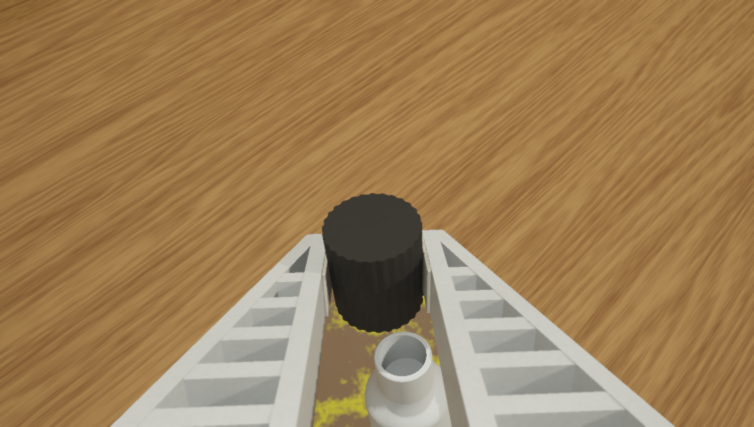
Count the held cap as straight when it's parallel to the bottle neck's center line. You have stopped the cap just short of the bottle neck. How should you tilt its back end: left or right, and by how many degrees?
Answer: Left, 2°
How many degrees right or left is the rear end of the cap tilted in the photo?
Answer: 2° right.
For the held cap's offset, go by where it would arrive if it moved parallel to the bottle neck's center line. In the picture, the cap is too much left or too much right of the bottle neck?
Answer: Too much left
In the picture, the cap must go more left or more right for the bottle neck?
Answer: More right
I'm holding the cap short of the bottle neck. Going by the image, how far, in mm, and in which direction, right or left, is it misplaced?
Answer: 3.1 mm, left
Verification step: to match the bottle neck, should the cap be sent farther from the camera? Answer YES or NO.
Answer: NO
